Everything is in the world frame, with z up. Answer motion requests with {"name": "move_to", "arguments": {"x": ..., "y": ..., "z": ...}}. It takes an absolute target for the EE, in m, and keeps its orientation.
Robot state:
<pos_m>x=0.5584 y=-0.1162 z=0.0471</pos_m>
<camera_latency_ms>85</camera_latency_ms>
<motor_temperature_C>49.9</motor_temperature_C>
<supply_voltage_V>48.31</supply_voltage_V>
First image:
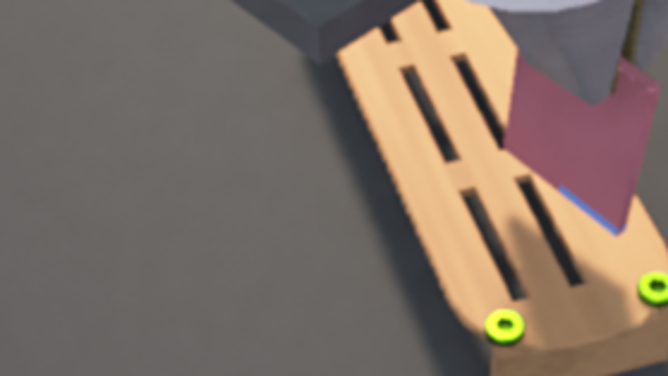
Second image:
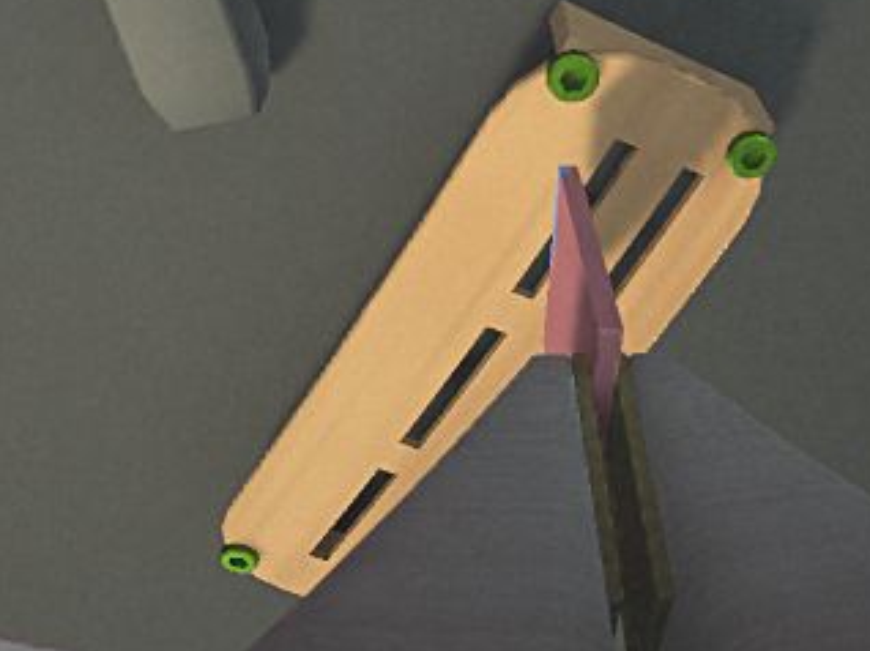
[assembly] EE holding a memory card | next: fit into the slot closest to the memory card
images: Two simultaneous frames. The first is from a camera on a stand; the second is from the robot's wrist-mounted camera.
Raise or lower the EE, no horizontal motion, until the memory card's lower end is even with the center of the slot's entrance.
{"name": "move_to", "arguments": {"x": 0.5584, "y": -0.1162, "z": 0.0398}}

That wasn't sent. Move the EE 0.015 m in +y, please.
{"name": "move_to", "arguments": {"x": 0.5584, "y": -0.1012, "z": 0.0471}}
